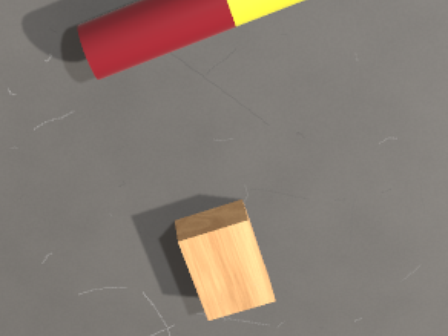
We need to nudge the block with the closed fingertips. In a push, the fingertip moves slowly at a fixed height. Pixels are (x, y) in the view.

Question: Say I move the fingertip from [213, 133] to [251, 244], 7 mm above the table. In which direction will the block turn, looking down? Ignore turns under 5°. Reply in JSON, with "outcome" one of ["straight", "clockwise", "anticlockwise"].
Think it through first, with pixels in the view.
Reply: In the view, it goes mostly down.
The center of mass is at [225, 260].
The push's line passes right of the center of mass.
Pushing down, right of the center of mass, turns it clockwise.
Answer: {"outcome": "clockwise"}
